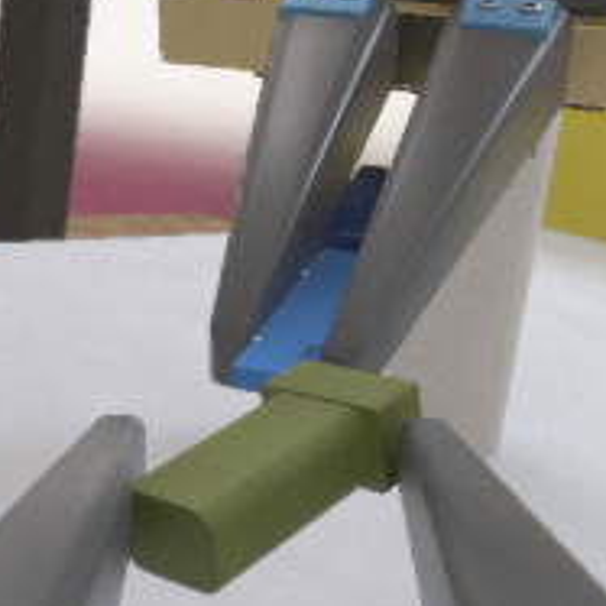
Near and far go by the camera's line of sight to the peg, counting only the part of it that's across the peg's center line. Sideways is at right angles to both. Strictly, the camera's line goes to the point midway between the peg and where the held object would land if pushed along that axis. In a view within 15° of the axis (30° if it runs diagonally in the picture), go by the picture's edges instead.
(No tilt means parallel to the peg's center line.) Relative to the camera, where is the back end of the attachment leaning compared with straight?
Away from the camera

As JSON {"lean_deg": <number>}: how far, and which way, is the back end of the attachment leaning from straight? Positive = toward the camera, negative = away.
{"lean_deg": -18}

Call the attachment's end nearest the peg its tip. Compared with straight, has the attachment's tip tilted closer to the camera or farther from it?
Closer to the camera.

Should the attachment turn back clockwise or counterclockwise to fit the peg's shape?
clockwise

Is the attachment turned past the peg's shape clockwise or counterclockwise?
counterclockwise

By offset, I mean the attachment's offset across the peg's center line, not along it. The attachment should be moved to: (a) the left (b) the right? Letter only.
a

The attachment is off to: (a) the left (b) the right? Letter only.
b

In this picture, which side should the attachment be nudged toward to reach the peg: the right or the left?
It should be nudged toward the left.

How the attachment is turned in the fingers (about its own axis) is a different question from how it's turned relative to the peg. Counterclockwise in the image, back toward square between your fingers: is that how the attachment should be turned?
No

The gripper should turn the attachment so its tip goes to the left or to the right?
So the tip goes to the left.
